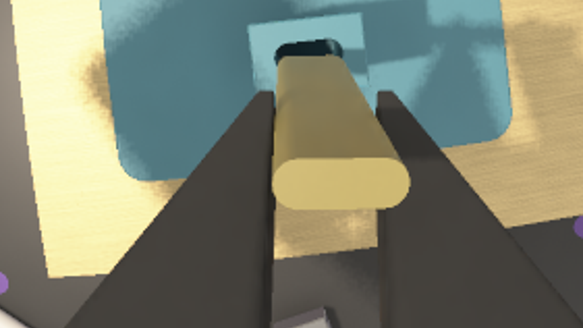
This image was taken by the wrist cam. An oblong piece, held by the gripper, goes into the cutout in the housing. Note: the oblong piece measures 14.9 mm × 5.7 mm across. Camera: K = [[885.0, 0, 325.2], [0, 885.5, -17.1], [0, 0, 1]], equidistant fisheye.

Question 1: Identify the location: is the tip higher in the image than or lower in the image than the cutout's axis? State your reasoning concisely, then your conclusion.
Tip at (311, 68), cutout at (308, 55)
Gap along the axis ≈ 13.7 mm
Pushed straight in, it lands at (310, 65)
Its miss has a component of 9.8 px down in the image
Scale that way ≈ 4.32 px/mm
Offset = 9.8 / 4.32 = 2.3 mm
=> Lower

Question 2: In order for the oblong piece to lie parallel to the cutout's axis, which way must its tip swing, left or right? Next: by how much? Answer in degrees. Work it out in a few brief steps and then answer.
Tip at (311, 68)
50 mm back along its center line: (322, 109)
If it were straight, that would be at (320, 86)
The difference has a component of 1.9 px right
At about 6.27 px/mm, that's 1.9 / 6.27 = 0.3 mm
Its rear end leans asin(0.3 / 50) = 0° that way
=> 0 degrees

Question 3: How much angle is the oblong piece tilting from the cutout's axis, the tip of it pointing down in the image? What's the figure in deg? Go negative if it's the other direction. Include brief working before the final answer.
Tip at (311, 68)
50 mm back along its center line: (322, 109)
If it were straight, that would be at (320, 86)
The difference has a component of 22.7 px down in the image
At about 6.23 px/mm, that's 22.7 / 6.23 = 3.6 mm
Its rear end leans asin(3.6 / 50) = 4° that way, so its tip points up in the image
=> -4

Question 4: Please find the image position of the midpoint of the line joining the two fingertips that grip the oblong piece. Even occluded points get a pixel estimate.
(325, 117)

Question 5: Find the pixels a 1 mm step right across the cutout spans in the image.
4.3

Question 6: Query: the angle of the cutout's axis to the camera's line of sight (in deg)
3 degrees

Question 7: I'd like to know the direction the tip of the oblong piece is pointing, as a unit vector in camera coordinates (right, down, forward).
[-0.05, -0.03, 1.00]
